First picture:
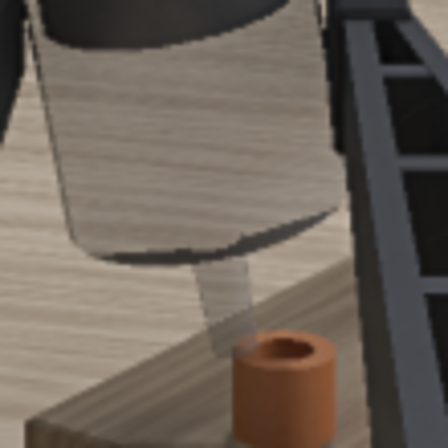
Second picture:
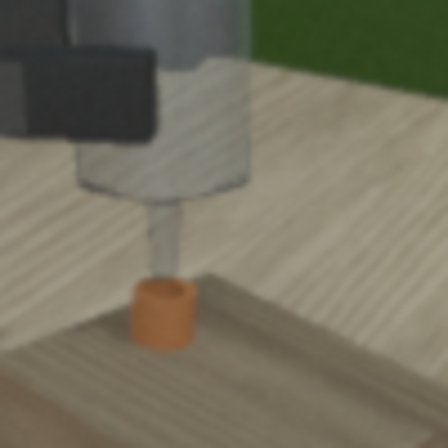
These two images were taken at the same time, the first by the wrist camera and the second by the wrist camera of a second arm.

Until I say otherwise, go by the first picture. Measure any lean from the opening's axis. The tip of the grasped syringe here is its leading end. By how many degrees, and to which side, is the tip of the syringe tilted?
10° to the right

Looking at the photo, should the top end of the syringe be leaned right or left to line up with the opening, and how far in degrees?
Right, 10°

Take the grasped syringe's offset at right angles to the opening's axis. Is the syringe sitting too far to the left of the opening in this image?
Yes

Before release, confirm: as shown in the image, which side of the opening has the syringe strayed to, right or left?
Left

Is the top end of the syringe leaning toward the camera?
Yes

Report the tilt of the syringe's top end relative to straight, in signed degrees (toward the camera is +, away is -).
+5°

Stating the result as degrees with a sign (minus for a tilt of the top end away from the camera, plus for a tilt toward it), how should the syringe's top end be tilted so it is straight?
-5°
